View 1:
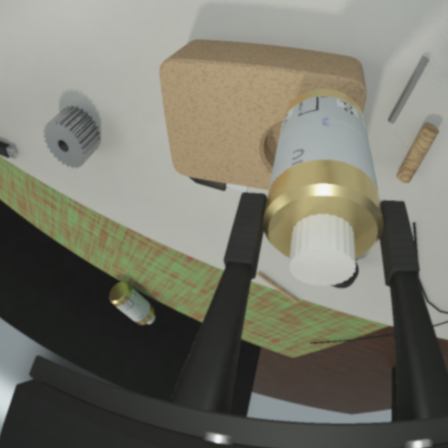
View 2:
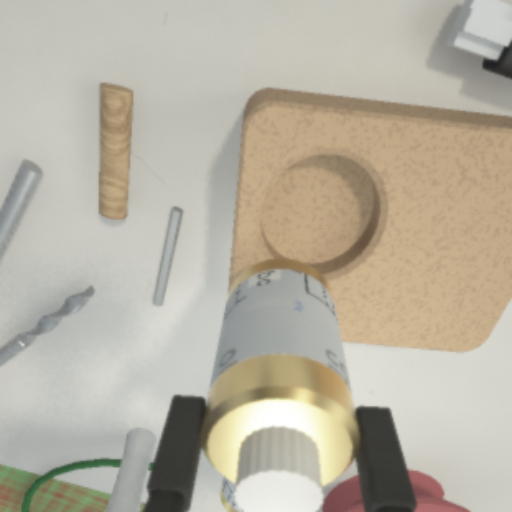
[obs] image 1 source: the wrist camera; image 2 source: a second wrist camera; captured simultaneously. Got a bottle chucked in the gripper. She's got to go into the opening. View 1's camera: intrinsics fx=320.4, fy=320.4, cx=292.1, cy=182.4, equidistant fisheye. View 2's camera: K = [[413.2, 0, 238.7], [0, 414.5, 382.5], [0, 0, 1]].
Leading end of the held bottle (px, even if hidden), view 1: (323, 123)
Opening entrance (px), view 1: (298, 153)
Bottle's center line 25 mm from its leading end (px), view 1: (323, 156)
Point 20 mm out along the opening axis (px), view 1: (293, 178)
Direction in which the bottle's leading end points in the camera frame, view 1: [0.08, -0.65, 0.75]
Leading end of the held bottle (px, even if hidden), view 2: (279, 306)
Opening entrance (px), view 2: (320, 222)
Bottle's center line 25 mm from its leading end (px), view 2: (279, 349)
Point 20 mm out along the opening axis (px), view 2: (329, 247)
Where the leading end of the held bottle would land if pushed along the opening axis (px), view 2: (278, 292)
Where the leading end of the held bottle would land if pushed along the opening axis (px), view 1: (324, 113)
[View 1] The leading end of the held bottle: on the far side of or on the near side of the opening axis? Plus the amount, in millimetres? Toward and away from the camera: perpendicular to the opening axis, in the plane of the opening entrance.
Near side, 26.2 mm
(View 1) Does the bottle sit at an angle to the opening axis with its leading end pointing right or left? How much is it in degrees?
Left, 3.3 degrees
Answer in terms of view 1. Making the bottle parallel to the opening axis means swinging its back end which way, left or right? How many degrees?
Left, 3.3 degrees
